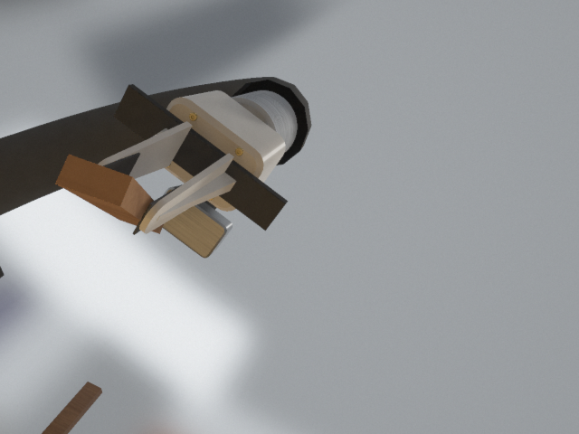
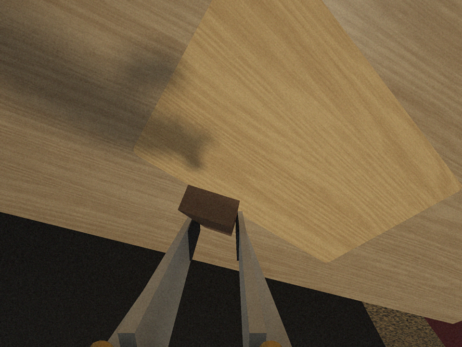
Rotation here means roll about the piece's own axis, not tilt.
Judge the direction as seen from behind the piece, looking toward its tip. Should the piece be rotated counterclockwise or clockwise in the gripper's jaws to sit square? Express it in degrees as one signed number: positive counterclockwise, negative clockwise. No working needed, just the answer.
+18
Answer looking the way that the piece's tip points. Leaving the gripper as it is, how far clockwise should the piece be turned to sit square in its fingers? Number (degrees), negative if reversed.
-18
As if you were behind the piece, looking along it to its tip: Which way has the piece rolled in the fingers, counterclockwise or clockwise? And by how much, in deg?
18° clockwise
